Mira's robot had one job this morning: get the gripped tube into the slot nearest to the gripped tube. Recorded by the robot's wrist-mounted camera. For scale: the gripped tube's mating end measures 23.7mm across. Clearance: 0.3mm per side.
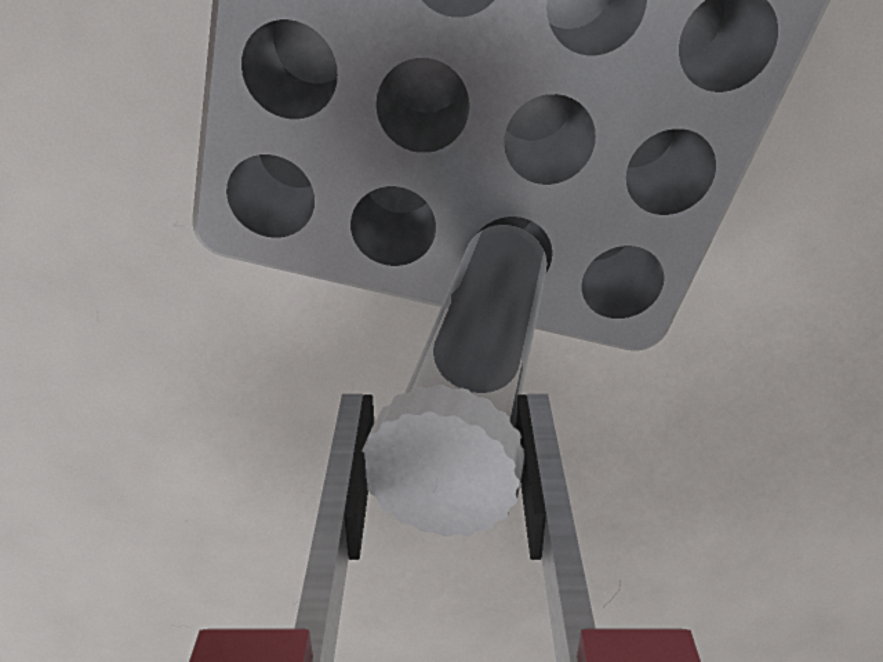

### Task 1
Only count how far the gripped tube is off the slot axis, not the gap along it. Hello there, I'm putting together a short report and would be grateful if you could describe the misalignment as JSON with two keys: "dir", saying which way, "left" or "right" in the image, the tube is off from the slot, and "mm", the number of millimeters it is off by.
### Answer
{"dir": "left", "mm": 2}

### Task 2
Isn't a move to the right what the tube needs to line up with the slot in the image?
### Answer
Yes

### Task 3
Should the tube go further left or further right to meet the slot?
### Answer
right

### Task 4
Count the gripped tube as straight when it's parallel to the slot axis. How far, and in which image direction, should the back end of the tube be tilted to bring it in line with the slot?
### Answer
11° to the right

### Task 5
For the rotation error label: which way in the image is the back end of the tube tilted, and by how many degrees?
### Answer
Left, 11°
